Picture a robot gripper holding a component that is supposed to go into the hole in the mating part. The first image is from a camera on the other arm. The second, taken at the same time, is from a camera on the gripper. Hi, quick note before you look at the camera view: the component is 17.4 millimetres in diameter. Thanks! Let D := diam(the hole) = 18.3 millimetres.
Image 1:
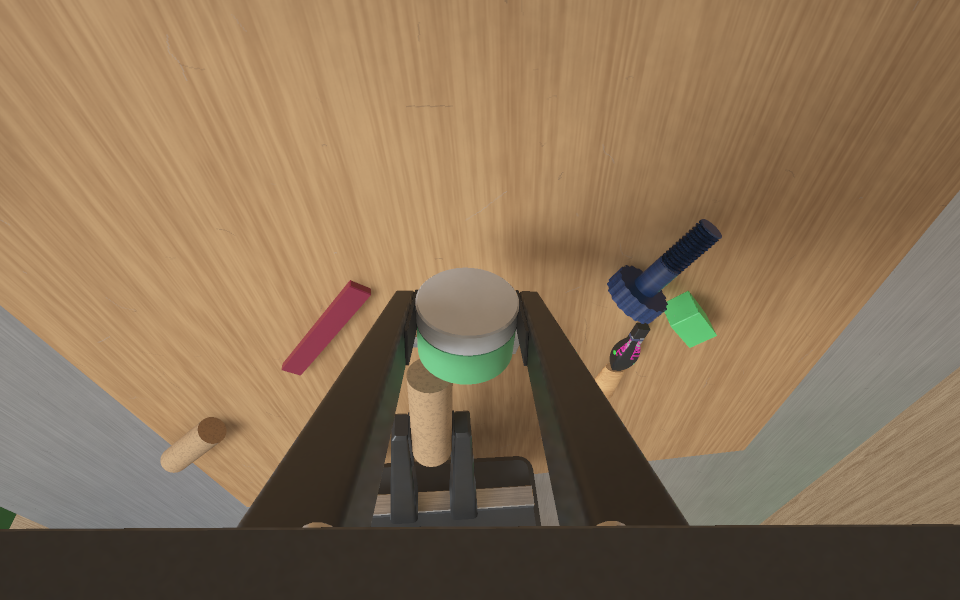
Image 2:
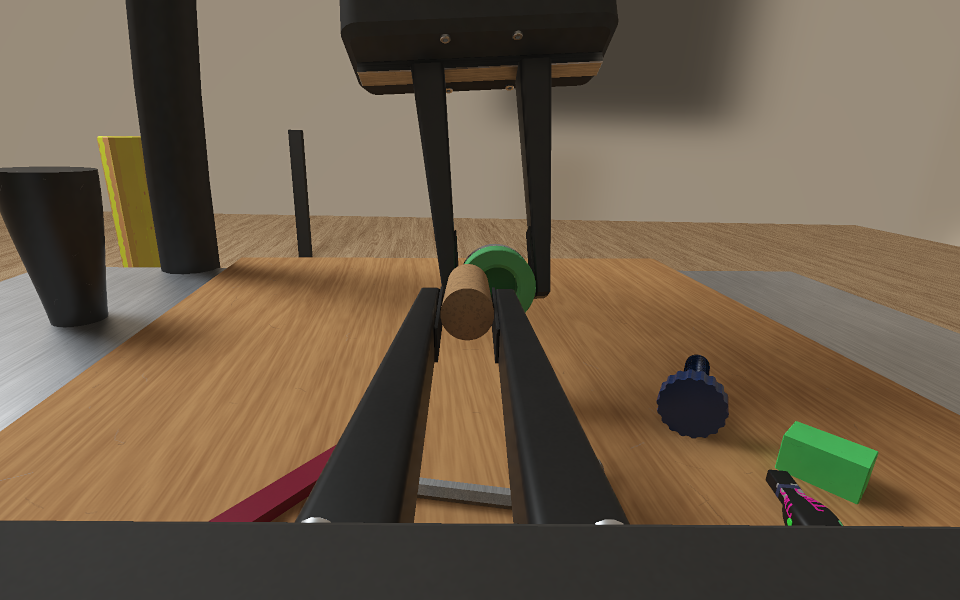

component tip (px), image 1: (429, 374)
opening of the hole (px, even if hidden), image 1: (465, 347)
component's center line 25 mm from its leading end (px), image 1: (431, 413)
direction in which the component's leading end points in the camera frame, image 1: [0.05, -0.73, -0.68]
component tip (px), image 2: (467, 284)
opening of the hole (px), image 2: (497, 287)
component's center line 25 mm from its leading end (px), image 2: (467, 296)
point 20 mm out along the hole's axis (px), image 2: (500, 297)
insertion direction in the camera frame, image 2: [-0.02, -0.23, 0.97]
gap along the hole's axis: 10.6 mm
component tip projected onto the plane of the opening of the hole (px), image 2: (467, 279)
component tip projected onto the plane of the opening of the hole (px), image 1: (429, 355)

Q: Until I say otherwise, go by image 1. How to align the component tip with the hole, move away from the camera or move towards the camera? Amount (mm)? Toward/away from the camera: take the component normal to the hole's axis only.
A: 4.1 mm away

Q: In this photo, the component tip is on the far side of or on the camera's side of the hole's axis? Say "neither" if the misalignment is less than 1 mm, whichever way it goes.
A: camera's side

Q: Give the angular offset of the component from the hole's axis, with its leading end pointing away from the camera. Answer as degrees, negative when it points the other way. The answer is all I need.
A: 0

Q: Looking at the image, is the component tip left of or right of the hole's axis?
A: left

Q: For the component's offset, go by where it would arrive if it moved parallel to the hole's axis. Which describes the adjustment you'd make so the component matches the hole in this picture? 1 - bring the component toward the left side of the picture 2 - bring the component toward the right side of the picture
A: 2
